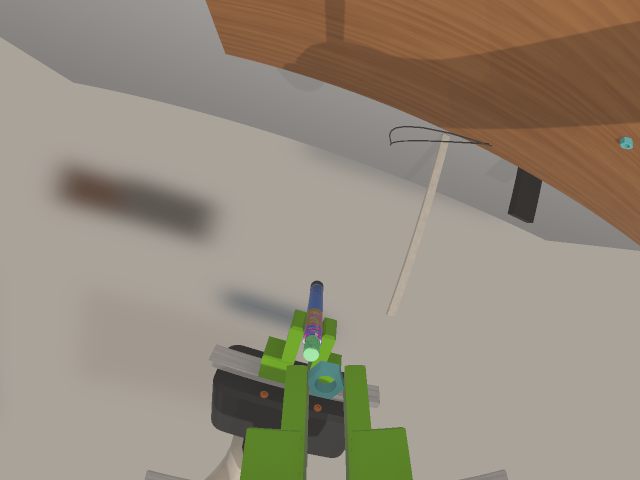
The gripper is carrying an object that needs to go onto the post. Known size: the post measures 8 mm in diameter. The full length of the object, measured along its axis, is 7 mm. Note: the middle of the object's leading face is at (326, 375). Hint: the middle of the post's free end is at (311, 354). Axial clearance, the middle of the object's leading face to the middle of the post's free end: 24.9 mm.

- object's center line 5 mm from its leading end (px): (325, 382)
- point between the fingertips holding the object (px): (326, 375)
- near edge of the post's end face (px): (311, 347)
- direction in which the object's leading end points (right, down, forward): [0.03, -0.14, 0.99]
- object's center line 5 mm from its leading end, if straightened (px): (326, 381)
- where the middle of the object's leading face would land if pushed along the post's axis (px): (325, 347)
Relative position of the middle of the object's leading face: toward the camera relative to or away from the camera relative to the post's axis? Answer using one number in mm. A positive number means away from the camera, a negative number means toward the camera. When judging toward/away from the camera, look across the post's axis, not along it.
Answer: -4.5
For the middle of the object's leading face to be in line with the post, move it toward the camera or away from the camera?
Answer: away
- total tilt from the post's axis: 2°
